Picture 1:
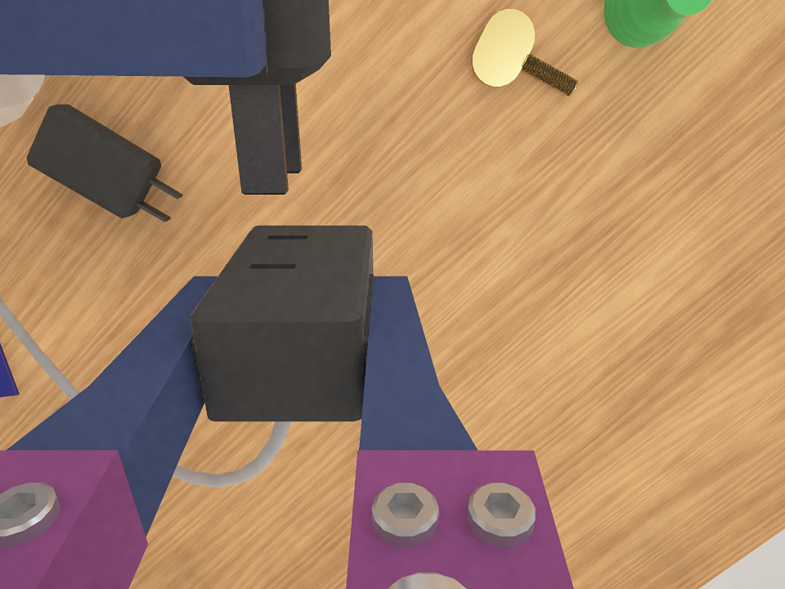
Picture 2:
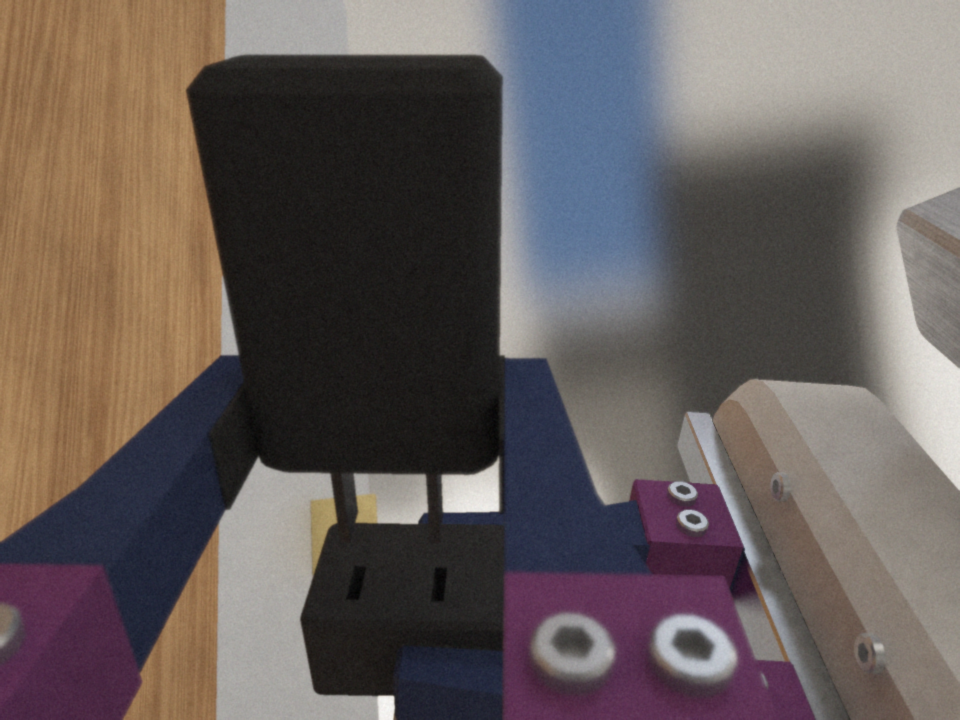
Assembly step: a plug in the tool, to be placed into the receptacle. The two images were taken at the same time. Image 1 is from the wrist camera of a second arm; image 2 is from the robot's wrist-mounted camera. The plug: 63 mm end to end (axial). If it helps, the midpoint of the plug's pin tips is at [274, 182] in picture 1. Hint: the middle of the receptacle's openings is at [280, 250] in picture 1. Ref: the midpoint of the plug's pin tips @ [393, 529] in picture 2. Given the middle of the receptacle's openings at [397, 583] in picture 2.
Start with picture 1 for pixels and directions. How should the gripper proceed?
It's lined up and straight, so slide it straight in.

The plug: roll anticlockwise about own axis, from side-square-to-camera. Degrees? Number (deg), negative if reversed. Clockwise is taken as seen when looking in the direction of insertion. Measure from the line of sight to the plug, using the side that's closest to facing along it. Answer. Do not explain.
-12
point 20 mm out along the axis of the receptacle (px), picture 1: [268, 120]
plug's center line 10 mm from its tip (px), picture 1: [267, 113]
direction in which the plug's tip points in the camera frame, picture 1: [0.00, 0.90, 0.43]
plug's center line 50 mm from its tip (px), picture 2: [362, 186]
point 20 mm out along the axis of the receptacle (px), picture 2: [388, 480]
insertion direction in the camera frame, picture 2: [0.00, 0.87, 0.49]
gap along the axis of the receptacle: 11.0 mm
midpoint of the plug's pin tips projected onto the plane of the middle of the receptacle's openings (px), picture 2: [397, 583]
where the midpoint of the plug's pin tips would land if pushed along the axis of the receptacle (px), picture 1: [280, 250]

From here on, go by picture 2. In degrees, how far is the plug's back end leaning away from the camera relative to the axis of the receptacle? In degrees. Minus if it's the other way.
0
